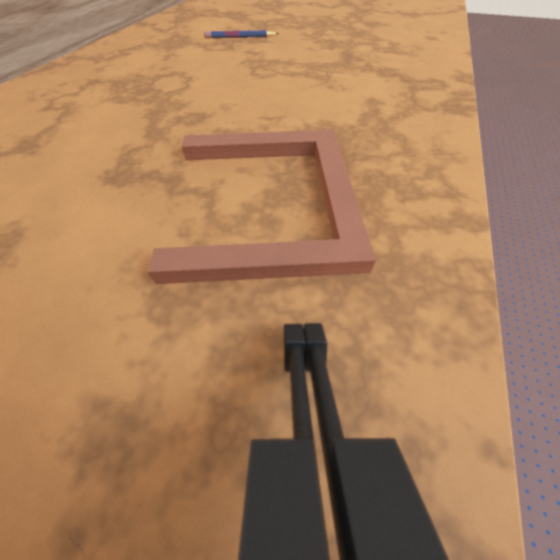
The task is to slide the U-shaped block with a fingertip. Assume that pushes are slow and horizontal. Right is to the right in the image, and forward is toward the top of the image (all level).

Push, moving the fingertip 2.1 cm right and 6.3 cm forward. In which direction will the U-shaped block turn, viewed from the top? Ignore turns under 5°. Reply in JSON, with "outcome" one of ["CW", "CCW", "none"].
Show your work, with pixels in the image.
The push goes from (302, 337) to (333, 238).
In the image, it goes mostly up.
The center of mass is at (284, 191).
The push's line passes right of the center of mass.
Pushing up, right of the center of mass, turns it counterclockwise.
Answer: {"outcome": "CCW"}

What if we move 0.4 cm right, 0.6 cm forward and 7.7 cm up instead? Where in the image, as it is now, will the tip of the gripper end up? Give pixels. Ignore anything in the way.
(336, 194)

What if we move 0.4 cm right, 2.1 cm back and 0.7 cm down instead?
(312, 387)
